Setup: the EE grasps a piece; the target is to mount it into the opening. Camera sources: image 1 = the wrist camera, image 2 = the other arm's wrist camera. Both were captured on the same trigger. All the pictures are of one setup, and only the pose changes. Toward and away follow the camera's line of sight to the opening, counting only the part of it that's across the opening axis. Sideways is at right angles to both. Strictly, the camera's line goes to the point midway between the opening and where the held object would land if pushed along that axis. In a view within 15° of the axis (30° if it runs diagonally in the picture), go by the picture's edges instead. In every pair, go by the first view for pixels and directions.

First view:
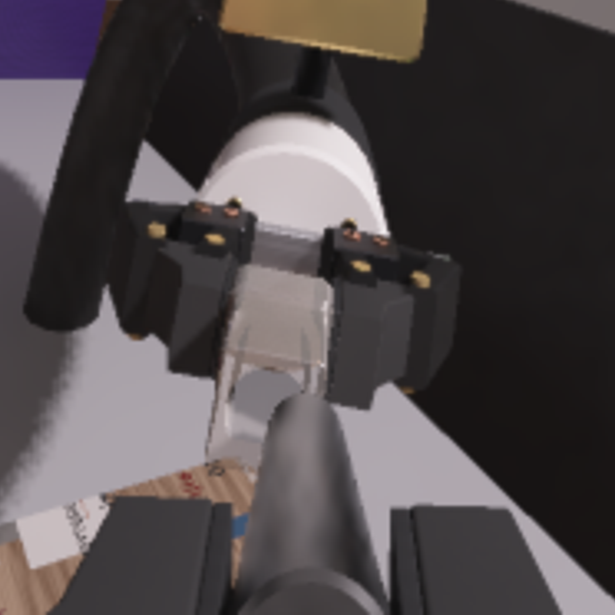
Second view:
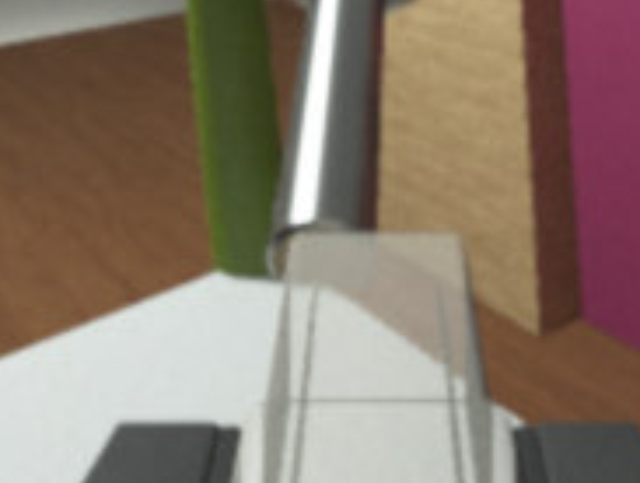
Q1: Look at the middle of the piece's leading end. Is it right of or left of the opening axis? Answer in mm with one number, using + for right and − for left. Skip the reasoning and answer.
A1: +7
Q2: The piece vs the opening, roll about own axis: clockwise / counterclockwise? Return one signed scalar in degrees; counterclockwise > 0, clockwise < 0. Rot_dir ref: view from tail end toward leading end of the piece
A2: +9
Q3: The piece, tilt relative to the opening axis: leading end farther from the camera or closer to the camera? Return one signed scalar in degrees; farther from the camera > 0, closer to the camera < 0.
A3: +19
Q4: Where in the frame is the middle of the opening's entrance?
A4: (266, 414)

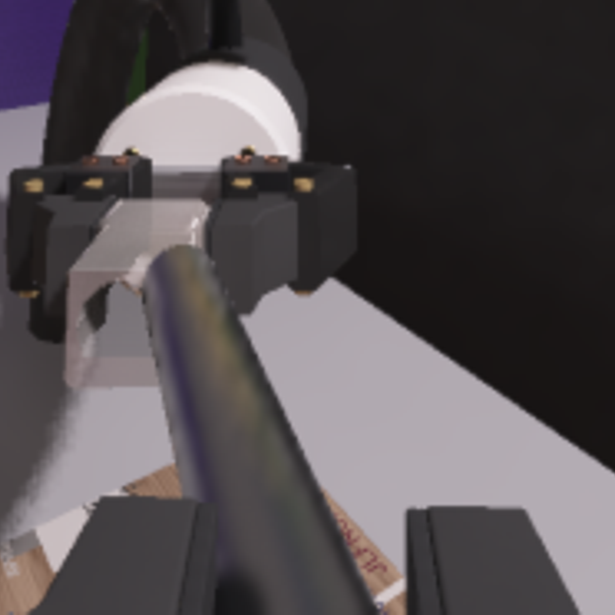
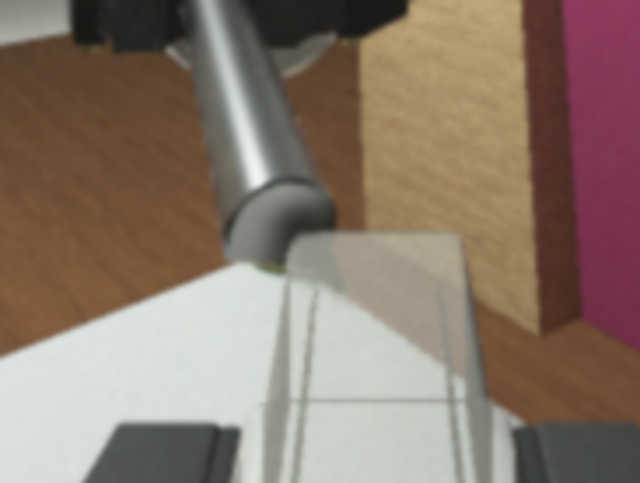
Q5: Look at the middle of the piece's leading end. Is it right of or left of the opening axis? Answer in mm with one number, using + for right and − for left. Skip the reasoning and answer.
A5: +6
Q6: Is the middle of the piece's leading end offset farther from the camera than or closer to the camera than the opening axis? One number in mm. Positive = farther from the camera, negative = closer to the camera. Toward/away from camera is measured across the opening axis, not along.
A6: -13
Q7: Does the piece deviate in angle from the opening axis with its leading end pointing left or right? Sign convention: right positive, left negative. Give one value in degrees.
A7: -15
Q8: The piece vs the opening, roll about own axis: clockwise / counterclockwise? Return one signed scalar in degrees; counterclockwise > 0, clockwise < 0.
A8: +18
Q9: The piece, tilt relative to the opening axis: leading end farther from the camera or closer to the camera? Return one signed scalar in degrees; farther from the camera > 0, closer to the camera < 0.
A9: +9
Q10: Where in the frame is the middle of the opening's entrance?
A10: (119, 327)

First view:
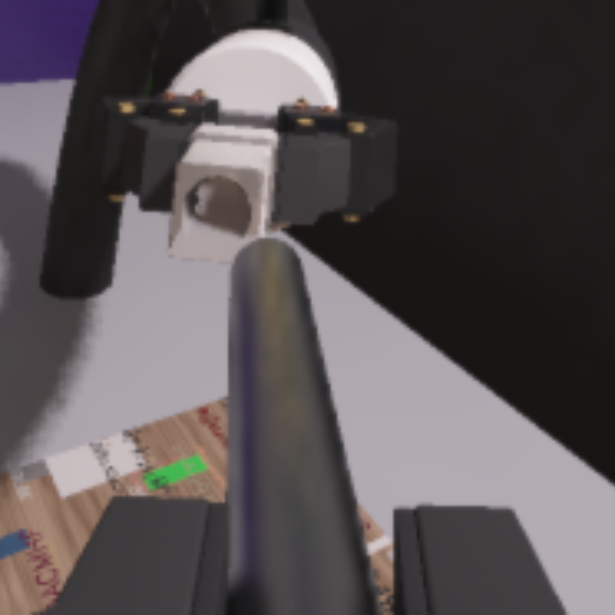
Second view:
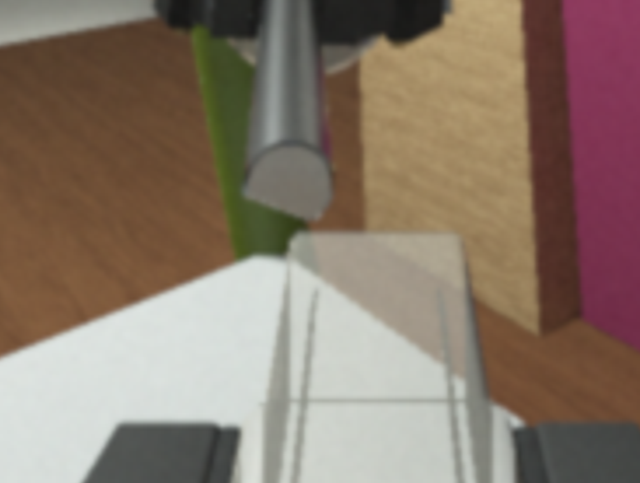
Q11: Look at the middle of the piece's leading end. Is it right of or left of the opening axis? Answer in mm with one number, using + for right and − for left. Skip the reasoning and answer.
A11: +14
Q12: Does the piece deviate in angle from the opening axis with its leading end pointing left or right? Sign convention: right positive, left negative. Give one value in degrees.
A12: -6
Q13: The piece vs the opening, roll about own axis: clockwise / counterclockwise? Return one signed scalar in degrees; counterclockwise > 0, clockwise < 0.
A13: +23
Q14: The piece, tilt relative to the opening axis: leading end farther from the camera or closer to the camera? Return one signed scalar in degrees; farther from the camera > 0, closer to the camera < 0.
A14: +2
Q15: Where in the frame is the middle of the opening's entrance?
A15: (216, 213)

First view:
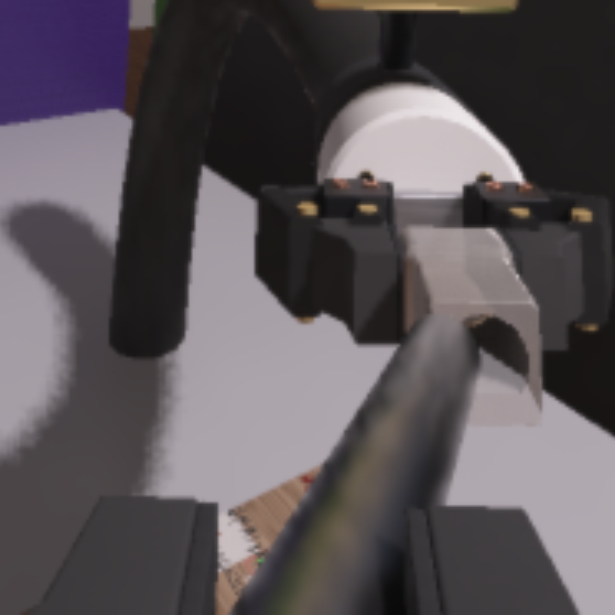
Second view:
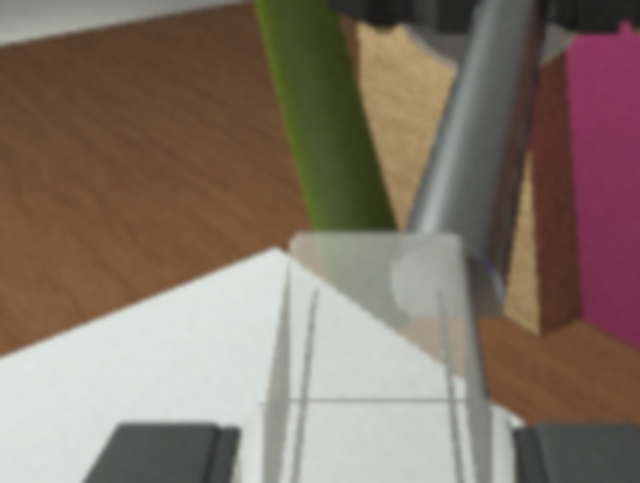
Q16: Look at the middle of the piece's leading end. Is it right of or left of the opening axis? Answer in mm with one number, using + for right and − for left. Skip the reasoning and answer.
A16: -7
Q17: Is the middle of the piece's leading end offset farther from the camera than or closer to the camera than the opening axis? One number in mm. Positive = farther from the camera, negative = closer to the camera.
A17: -5
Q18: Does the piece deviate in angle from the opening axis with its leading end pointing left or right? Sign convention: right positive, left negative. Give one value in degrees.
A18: +11
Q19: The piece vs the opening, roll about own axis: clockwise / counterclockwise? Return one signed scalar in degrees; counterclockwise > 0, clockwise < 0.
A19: -12
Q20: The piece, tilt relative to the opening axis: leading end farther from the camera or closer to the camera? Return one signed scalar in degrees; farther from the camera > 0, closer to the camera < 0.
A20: +14
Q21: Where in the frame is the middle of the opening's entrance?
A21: (485, 362)

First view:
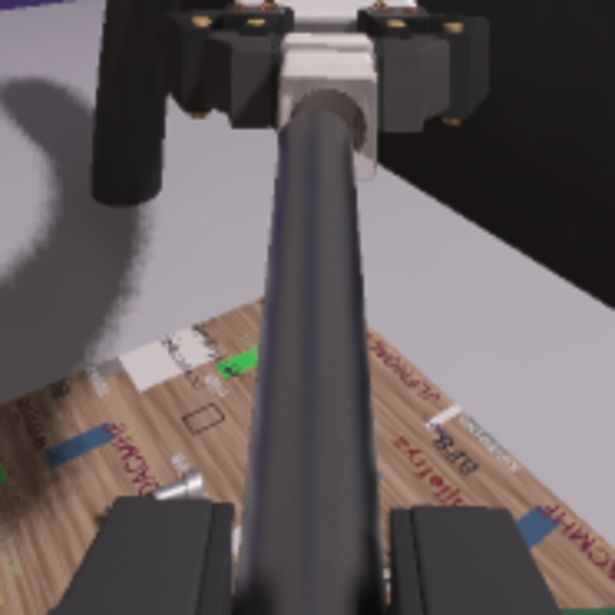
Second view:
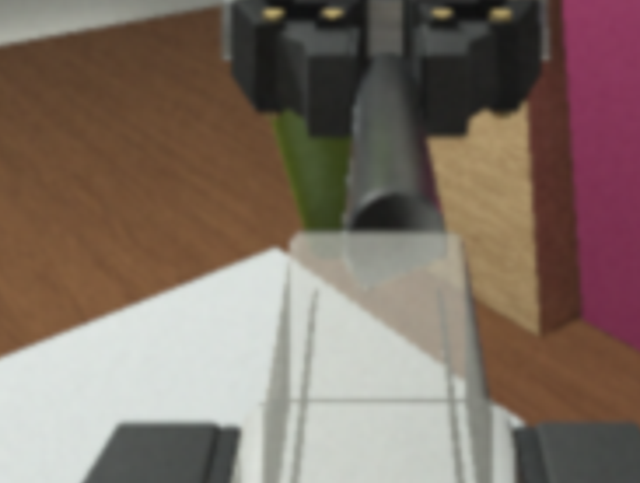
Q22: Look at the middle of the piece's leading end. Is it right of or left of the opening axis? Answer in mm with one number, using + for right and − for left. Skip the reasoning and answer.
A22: -2
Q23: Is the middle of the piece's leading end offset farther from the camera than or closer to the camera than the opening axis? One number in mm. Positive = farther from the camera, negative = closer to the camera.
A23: -1
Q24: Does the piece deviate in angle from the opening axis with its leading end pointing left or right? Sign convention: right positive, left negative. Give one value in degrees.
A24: 0
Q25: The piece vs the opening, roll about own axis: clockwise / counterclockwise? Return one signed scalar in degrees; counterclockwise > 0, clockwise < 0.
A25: -21
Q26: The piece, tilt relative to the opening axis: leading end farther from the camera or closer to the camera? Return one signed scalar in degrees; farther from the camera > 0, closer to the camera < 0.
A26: -12
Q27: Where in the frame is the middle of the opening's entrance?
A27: (327, 128)

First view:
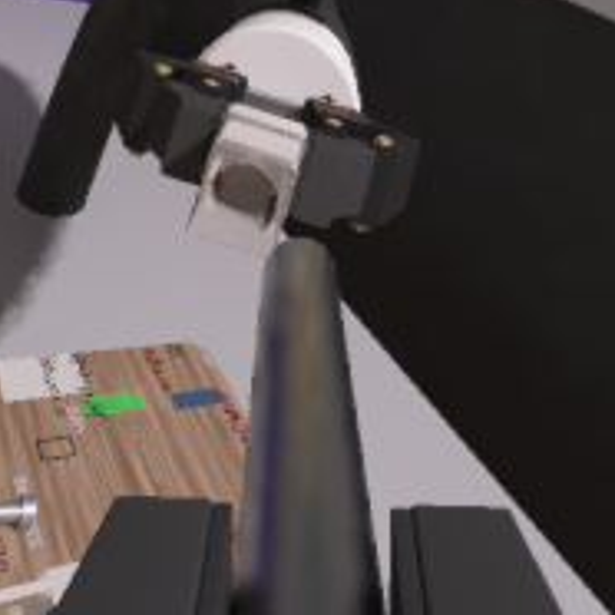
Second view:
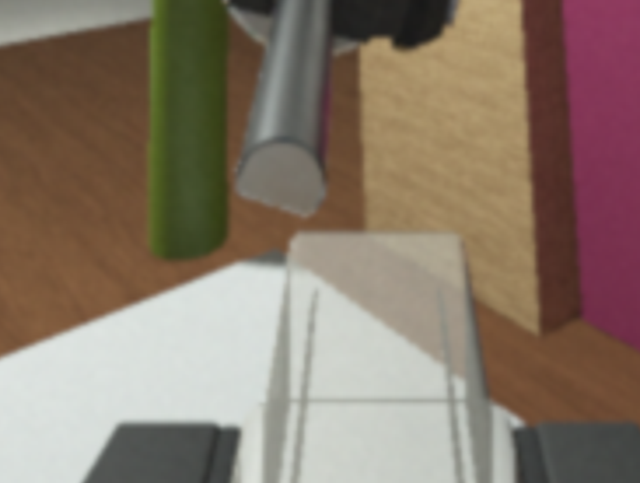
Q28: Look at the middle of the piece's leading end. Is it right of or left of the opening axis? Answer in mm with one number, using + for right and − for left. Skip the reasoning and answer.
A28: +15
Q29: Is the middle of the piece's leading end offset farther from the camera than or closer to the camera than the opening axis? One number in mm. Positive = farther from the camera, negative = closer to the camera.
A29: +2
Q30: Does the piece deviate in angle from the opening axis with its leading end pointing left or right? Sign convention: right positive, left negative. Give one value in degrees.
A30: -2
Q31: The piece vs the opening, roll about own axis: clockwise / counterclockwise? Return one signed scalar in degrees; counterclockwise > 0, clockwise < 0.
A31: +19
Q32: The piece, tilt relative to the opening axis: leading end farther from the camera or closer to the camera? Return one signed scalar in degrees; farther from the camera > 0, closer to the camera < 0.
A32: +2
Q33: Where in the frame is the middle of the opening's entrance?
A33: (241, 200)
